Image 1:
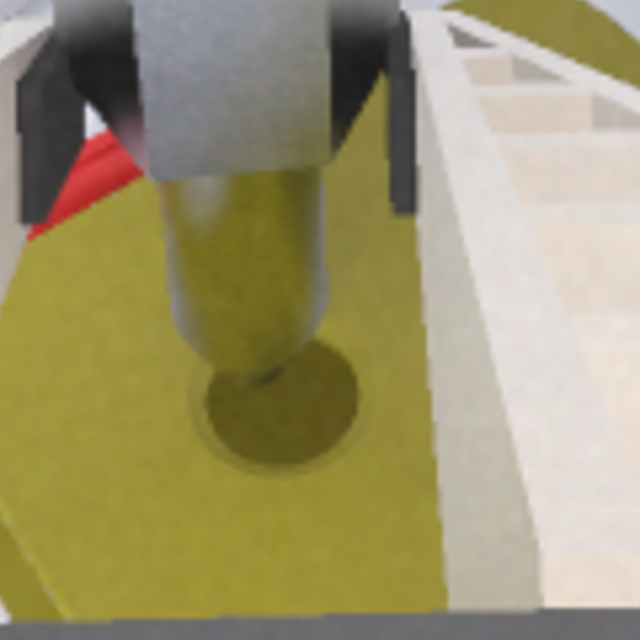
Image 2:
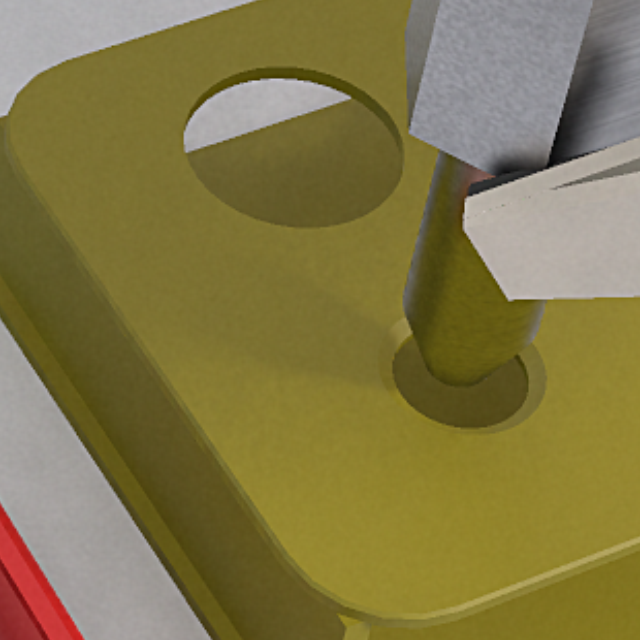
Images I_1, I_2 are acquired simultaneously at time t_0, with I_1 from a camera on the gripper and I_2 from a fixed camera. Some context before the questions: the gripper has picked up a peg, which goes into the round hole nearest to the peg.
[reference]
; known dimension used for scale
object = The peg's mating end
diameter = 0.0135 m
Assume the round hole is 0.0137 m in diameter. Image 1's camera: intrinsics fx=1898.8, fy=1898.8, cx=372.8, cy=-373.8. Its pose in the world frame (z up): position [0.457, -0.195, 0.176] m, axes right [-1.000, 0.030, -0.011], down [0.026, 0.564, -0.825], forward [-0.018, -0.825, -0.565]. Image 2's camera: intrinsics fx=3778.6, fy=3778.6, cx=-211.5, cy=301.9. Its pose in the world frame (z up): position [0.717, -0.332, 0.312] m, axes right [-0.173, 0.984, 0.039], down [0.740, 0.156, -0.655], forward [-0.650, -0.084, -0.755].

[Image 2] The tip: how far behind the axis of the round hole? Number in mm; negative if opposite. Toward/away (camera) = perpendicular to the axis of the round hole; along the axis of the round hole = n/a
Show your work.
Image 2: tip at (457, 362), round hole at (462, 369)
Image 1: tip at (253, 354), round hole at (282, 389)
Let g be the gap along the axis, d the offset away from image 2's camera, and s the offset to the right in image 2
s ≈ -0.7 mm
In image 2 it looks 0.6 mm out along the axis: 0.66 g + 0.75 d = 0.6
In image 1 it looks -2.4 mm across the axis (right is positive): 0.98 d - 0.2 s = -2.4
Solving: g = 3.9 mm, d = -2.6 mm
Answer: -2.6

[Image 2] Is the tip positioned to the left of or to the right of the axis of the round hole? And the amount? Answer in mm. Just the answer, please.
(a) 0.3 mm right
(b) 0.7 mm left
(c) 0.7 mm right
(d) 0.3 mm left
b
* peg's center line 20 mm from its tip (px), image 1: (243, 207)
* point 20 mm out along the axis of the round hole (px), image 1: (273, 245)
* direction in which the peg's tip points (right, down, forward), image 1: [0.01, 0.82, 0.57]
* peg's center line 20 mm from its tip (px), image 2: (494, 226)
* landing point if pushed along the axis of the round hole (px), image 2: (450, 386)
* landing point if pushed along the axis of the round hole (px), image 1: (255, 380)

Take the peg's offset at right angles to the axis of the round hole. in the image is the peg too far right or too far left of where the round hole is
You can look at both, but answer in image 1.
too far left

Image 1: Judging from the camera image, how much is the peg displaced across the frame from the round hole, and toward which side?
2.4 mm toward the left
